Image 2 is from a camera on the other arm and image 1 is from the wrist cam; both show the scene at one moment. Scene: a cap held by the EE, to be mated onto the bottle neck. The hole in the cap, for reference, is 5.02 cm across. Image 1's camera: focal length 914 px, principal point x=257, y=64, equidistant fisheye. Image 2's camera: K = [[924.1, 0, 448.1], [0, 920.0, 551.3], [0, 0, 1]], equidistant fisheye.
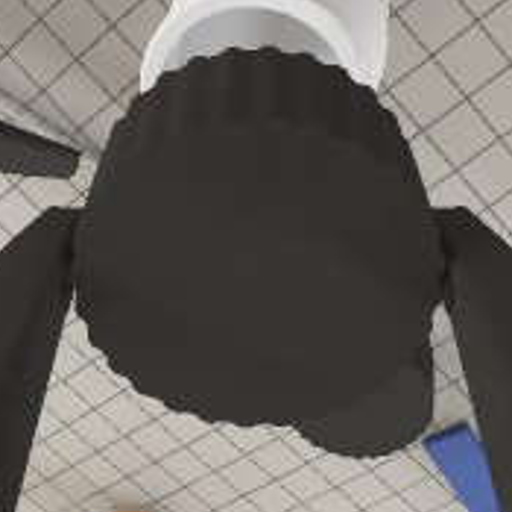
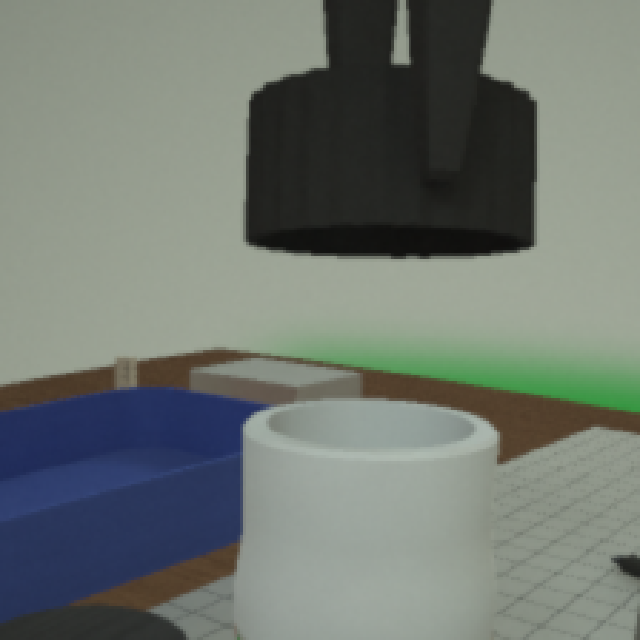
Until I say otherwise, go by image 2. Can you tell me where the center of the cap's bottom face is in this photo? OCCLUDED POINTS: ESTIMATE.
x=389, y=243
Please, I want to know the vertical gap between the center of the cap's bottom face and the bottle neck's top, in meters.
0.0341
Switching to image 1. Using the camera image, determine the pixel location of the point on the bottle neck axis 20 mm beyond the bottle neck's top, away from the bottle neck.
x=237, y=142
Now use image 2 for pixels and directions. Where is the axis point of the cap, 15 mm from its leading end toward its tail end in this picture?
x=391, y=167
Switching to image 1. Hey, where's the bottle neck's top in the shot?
x=253, y=100
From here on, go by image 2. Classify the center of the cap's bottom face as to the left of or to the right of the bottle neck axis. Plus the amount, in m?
0.0020 m right
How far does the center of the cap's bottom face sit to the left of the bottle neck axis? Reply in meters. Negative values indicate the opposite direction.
-0.0020
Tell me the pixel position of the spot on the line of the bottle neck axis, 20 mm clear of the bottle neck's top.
x=375, y=318
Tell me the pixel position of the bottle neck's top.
x=371, y=422
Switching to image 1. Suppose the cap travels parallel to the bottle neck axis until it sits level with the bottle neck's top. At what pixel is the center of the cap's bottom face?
x=281, y=117
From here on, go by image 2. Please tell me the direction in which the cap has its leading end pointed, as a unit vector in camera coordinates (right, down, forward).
[-0.02, 0.98, 0.21]
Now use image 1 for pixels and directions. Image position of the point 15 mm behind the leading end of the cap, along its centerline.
x=257, y=244
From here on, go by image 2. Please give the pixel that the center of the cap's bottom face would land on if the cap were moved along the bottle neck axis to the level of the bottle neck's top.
x=381, y=416
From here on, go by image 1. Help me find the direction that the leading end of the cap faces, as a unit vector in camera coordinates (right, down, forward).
[0.00, -0.36, 0.93]
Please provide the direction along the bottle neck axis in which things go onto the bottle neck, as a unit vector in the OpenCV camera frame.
[0.15, -0.35, 0.93]
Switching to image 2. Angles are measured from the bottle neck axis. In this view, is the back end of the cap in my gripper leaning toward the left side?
Yes
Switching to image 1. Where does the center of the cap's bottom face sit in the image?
x=257, y=197
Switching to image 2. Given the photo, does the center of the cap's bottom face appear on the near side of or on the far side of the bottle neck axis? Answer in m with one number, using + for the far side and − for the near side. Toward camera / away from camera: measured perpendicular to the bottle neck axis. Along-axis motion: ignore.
0.0064
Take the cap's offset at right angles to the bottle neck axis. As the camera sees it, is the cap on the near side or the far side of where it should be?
the far side
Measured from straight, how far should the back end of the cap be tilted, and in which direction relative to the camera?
8.2°, toward the camera
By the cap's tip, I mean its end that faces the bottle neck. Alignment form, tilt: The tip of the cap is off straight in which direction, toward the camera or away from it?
The tip is off straight by 8.2° toward the camera.
